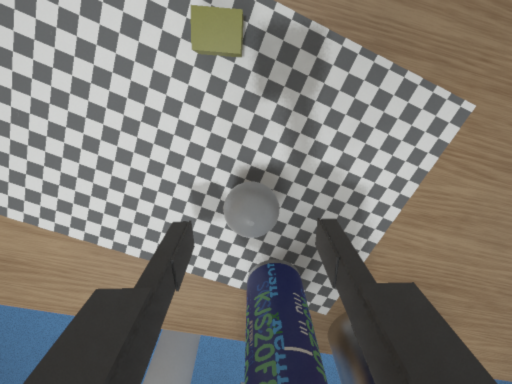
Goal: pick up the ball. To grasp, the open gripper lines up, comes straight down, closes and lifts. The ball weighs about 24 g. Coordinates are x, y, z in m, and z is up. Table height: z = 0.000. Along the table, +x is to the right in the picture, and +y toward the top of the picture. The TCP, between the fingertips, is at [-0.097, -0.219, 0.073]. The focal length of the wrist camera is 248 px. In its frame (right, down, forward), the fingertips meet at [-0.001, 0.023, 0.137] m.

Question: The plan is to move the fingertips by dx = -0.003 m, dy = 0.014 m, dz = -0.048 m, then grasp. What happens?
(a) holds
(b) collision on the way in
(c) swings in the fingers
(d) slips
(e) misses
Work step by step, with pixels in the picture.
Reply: Open fingertips: [202, 179] and [297, 178]
Their height above the table: 0.025 m
Way in: clear.
The fingers overlap it by 0.009 m from their tips.
They meet a corner or a slope.
That's too steep for friction to hold.
Answer: d
